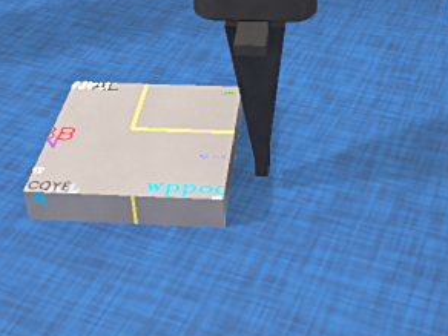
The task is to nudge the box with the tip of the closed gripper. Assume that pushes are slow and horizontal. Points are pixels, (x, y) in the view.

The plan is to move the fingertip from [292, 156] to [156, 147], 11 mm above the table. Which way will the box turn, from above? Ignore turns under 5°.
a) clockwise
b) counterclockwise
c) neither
c
